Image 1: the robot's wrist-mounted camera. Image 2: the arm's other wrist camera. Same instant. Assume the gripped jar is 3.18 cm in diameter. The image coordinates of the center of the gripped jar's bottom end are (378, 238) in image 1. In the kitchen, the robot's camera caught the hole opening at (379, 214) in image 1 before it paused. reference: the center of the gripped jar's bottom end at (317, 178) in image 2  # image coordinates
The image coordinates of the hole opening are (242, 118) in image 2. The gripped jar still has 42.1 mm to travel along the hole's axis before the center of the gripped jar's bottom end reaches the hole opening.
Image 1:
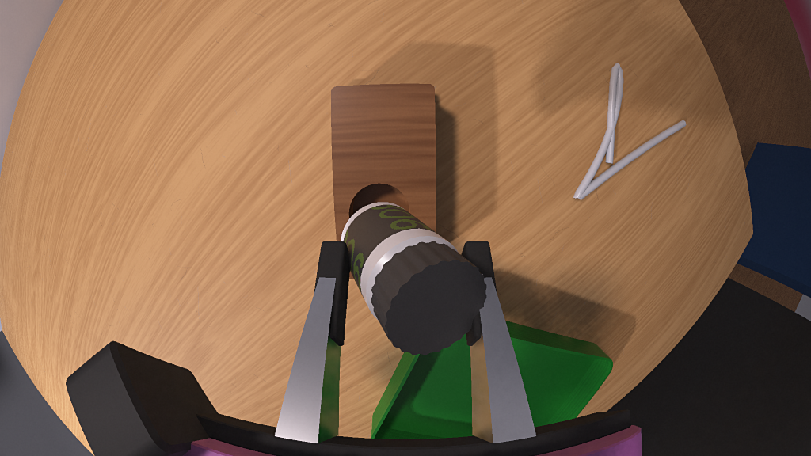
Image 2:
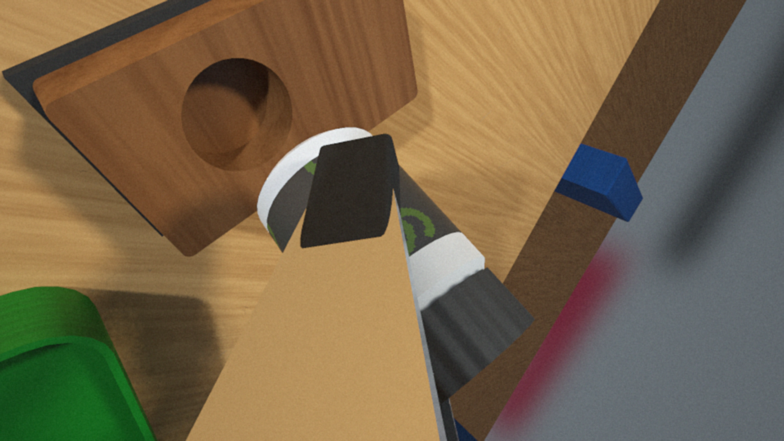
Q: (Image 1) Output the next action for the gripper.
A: Swing the gripped jar's rear end 20° left and 7° up in the image, pivoting on its leading end. Move the gripped jar 0.12 cm left and 0.22 cm up in the image. Then slide it straight in.
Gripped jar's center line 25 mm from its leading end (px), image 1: (401, 265)
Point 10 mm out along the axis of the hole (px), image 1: (378, 217)
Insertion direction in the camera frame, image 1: [-0.04, -0.23, 0.97]
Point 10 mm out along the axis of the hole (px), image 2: (258, 128)
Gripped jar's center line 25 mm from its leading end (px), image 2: (381, 259)
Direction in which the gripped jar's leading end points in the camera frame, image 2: [-0.60, -0.72, 0.35]
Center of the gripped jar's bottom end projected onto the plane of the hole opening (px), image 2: (238, 125)
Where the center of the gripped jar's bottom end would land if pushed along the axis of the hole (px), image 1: (381, 218)
